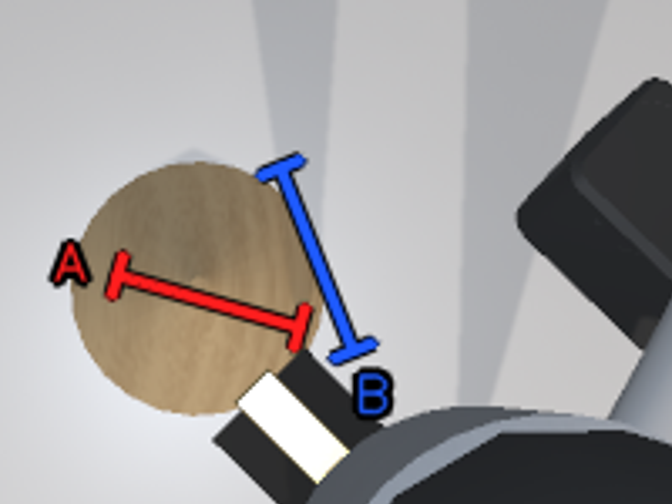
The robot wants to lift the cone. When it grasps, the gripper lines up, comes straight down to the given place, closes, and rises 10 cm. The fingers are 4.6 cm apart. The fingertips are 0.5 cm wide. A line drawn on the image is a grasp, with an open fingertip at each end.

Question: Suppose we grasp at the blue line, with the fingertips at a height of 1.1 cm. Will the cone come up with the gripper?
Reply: No.
